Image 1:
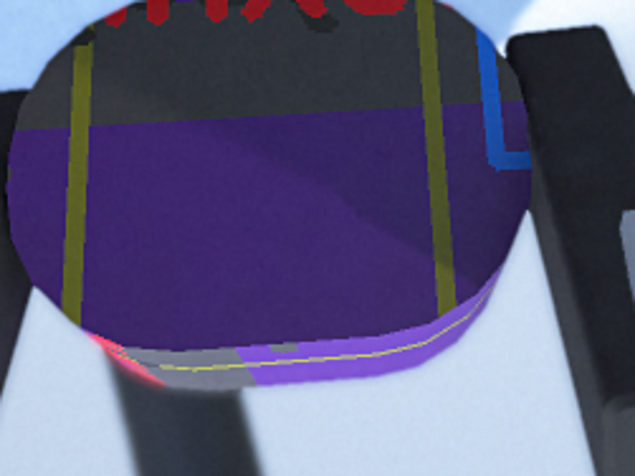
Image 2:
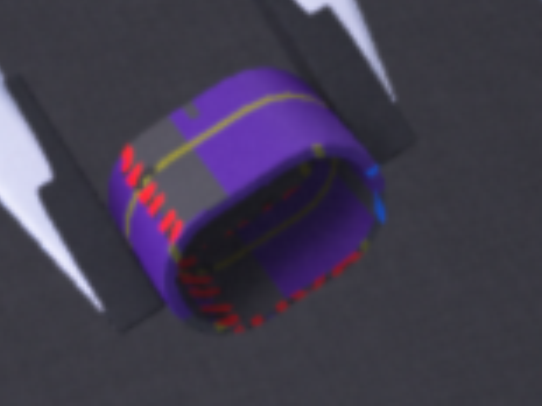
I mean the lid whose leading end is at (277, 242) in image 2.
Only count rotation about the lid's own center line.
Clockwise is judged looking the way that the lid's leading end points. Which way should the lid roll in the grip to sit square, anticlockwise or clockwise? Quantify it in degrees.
anticlockwise, 2 degrees
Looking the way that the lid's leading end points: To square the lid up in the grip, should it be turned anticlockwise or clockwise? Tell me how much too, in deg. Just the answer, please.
anticlockwise, 2 degrees
